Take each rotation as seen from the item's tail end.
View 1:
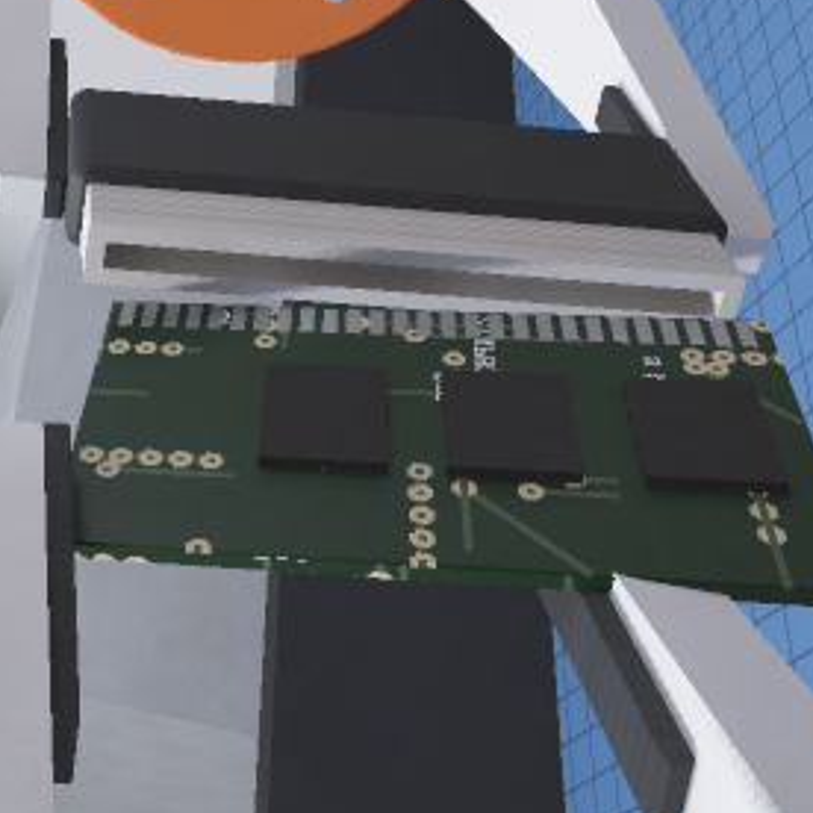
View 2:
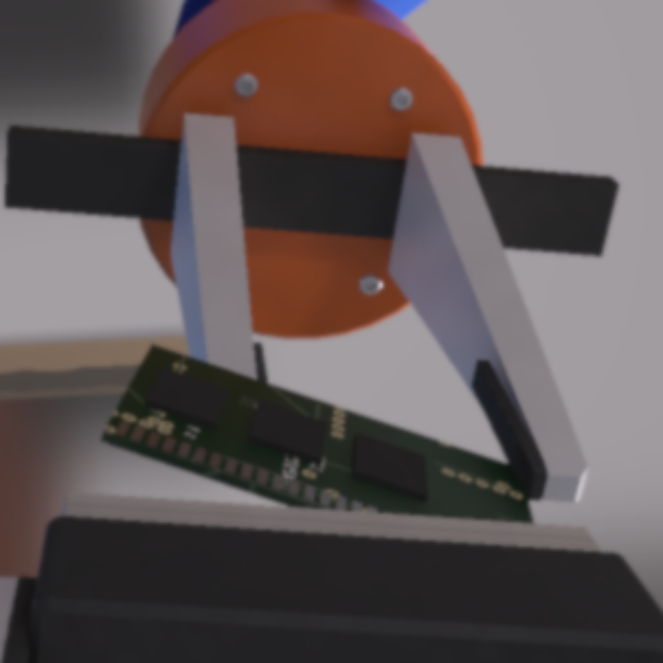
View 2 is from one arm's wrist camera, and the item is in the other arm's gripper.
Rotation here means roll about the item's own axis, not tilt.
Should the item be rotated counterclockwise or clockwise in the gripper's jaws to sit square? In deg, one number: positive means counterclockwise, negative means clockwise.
-10.9
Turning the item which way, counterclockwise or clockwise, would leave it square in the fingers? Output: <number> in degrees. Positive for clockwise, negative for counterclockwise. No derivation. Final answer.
10.9
